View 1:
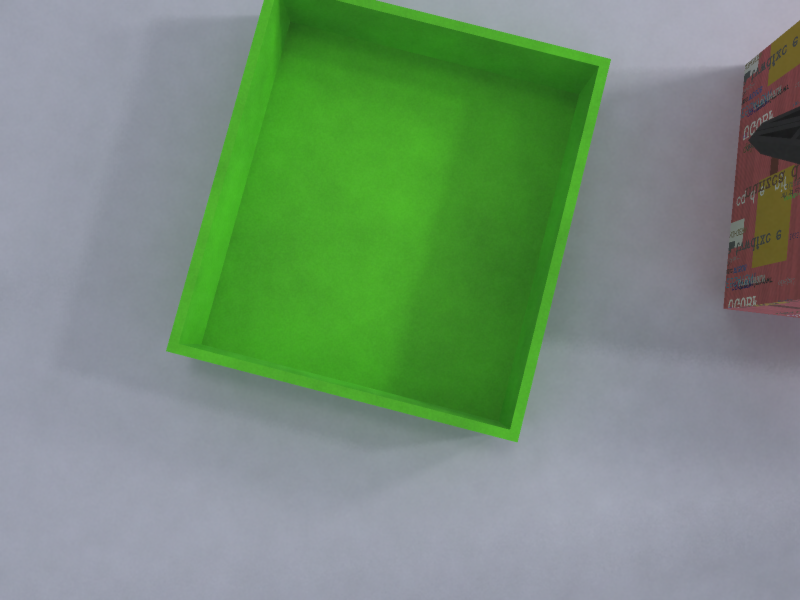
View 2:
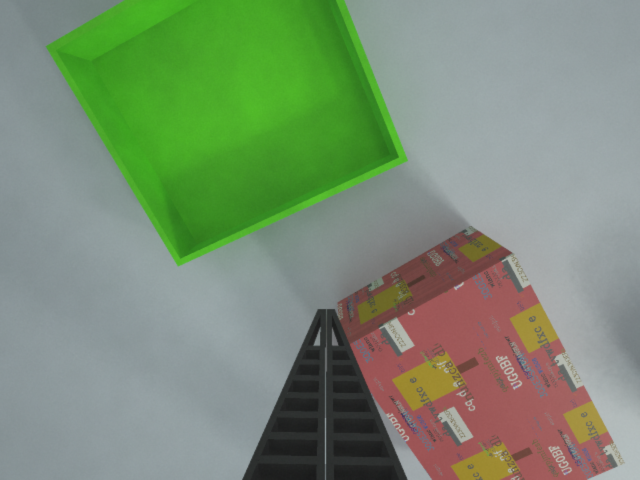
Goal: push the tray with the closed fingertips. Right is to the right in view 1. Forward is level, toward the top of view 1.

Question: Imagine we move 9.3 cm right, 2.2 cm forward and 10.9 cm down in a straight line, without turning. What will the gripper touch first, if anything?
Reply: The box
